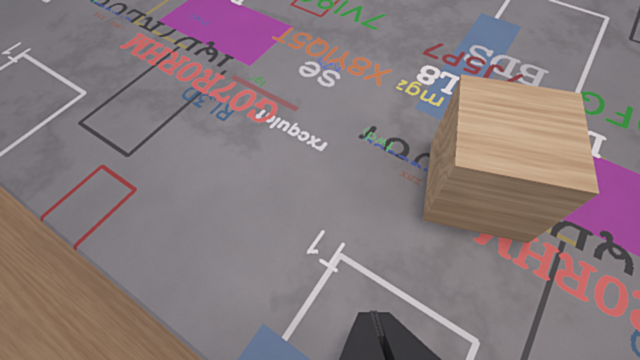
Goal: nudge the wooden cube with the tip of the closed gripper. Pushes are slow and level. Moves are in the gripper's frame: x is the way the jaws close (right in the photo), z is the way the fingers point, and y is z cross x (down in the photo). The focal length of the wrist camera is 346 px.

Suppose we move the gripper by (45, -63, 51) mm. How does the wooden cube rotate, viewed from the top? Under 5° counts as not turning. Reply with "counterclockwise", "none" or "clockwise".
clockwise

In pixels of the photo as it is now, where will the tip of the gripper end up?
(445, 159)

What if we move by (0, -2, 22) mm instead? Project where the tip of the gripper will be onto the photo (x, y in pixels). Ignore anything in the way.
(366, 294)

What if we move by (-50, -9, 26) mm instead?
(262, 276)

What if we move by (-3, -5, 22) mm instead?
(360, 287)
